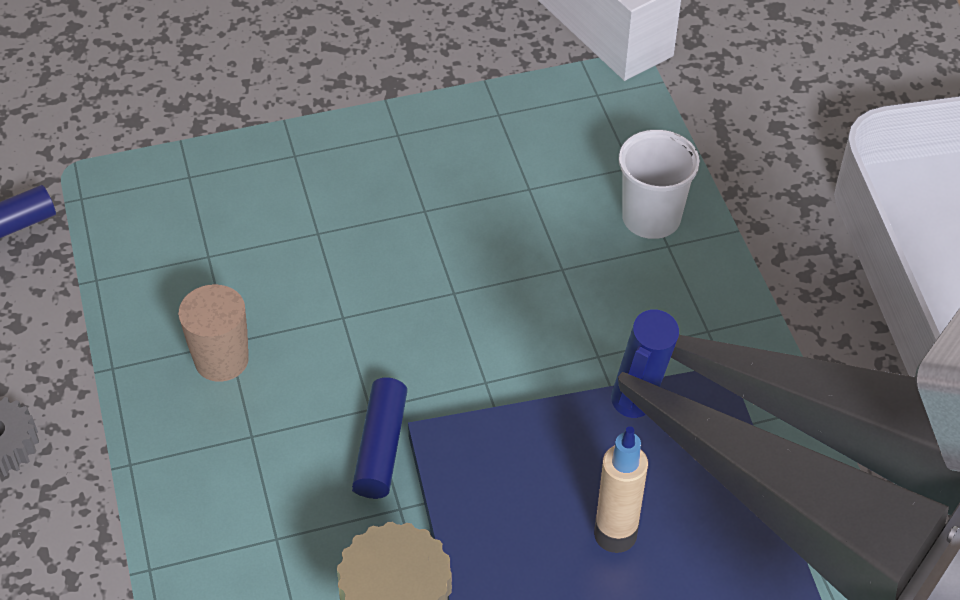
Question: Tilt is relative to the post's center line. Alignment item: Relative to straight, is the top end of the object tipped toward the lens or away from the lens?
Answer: The top end is tipped 7° toward the lens.

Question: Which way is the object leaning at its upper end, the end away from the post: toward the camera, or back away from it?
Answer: Toward the camera

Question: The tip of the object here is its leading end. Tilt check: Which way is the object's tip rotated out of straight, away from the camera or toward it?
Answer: The tip is rotated 7° away from the camera.

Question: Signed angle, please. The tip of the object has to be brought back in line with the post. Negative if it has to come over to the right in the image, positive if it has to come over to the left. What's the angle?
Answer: -5°

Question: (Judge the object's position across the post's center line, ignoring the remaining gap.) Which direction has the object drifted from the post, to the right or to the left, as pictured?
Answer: It has drifted to the left.

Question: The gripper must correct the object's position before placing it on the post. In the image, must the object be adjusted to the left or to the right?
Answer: To the right

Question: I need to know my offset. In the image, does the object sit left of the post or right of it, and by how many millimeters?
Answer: Left of it, 1 mm

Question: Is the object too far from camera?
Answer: Yes
